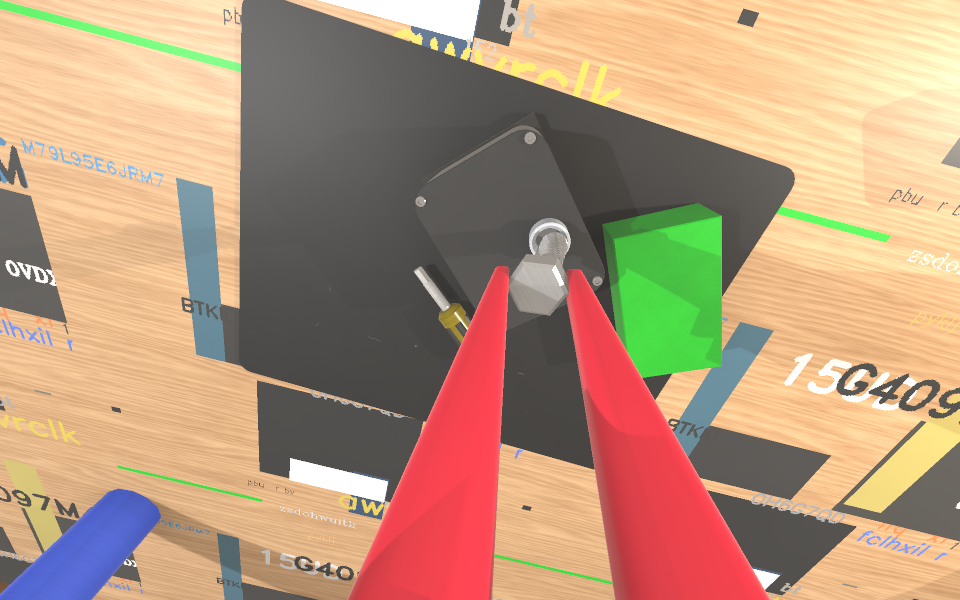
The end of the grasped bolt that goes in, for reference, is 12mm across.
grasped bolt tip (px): (554, 244)
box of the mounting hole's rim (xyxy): [535, 229, 564, 256]
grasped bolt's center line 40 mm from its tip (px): (540, 279)
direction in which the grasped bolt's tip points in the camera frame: [0.29, -0.43, 0.85]
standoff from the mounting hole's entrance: 2.2 mm
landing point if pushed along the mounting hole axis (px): (554, 243)
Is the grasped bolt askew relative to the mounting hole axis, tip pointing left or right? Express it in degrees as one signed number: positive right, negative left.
11
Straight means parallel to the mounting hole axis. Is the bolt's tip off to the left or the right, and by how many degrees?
The right, 11°
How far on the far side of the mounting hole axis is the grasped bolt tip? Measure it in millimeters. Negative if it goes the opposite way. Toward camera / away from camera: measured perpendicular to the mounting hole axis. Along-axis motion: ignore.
0.6
